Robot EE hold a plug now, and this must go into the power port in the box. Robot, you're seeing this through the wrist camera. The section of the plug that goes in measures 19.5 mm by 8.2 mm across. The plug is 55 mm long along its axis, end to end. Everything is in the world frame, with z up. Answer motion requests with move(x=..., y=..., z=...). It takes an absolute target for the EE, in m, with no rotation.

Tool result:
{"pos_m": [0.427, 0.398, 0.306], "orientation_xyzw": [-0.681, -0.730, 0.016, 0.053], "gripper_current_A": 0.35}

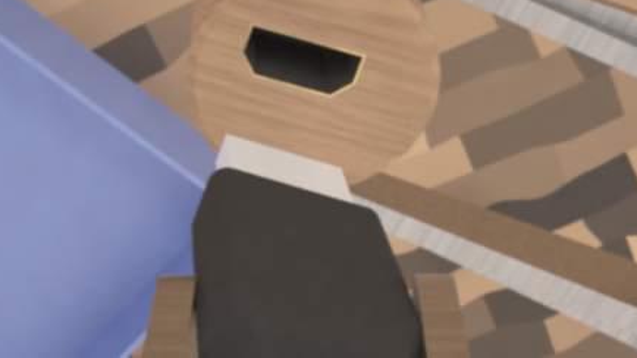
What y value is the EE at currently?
0.398
